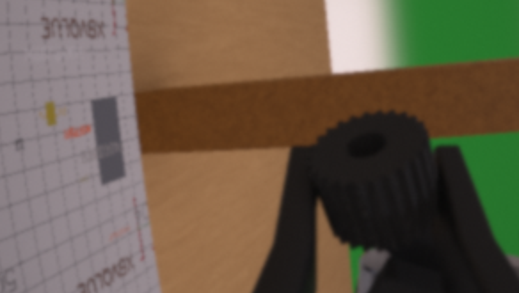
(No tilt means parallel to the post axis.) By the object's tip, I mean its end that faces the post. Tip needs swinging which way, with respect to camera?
Toward the camera.

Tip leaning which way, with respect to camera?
Away from the camera.

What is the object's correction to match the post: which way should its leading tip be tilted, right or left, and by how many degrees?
Left, 16 degrees

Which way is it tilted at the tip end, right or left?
right

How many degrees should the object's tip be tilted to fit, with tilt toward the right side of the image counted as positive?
-16°

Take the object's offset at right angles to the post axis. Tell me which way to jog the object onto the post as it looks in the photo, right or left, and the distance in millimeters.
Left, 1 millimeter

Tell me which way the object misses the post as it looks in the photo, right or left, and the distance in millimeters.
Right, 1 millimeter
